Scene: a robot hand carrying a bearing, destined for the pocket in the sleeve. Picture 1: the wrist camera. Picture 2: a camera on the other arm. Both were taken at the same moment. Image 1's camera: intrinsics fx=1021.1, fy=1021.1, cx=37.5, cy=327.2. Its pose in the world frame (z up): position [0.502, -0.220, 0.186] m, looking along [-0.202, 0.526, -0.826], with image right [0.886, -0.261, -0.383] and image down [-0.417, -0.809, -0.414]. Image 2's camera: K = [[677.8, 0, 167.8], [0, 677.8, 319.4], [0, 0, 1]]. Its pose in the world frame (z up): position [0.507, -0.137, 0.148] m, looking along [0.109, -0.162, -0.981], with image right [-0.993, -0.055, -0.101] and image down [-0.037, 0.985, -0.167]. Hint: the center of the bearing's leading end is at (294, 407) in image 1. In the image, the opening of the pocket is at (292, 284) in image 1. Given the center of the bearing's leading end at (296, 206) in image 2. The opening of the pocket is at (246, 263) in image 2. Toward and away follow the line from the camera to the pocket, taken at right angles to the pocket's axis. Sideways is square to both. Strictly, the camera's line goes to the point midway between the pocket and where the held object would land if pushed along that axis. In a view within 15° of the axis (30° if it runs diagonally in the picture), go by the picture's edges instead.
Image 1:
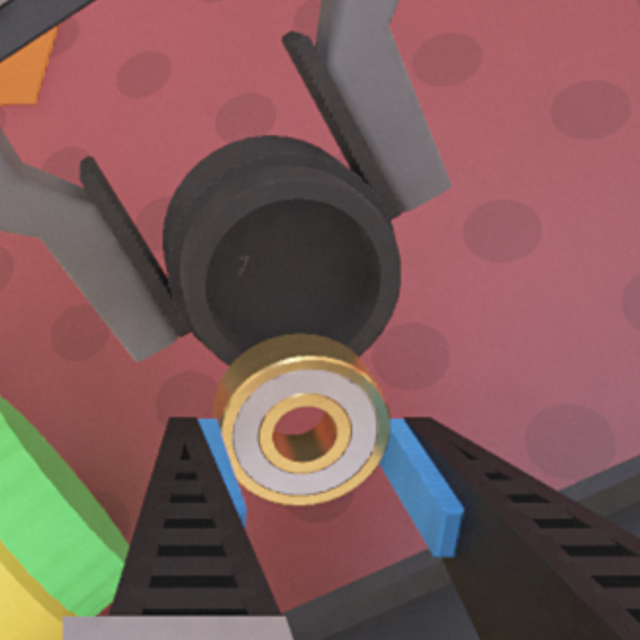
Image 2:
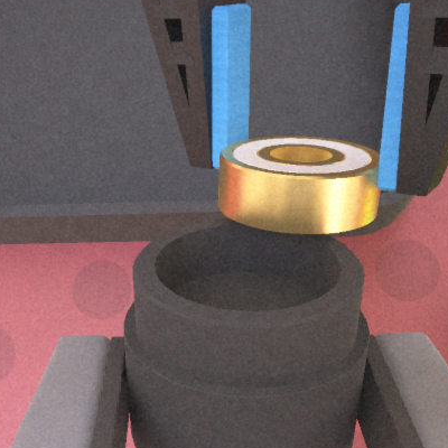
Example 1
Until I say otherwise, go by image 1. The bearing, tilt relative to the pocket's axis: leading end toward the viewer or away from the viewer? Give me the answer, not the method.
toward

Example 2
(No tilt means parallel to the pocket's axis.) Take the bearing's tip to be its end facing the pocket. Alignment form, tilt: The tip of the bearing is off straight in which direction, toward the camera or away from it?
The tip is off straight by 4.2° toward the camera.

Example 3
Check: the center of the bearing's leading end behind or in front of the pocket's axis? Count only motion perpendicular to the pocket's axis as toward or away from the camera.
behind

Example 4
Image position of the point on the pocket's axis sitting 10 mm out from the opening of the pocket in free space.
(307, 308)

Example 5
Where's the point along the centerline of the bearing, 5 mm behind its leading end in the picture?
(301, 426)

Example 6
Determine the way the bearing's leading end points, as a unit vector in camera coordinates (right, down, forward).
[0.04, -0.40, 0.92]

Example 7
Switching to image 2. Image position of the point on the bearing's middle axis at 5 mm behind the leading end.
(299, 169)

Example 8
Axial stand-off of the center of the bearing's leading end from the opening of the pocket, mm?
0.9 mm

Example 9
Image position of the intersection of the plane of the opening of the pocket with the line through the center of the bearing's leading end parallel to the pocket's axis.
(295, 212)

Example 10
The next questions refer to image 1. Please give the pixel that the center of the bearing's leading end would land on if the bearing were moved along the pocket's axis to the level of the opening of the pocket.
(292, 405)
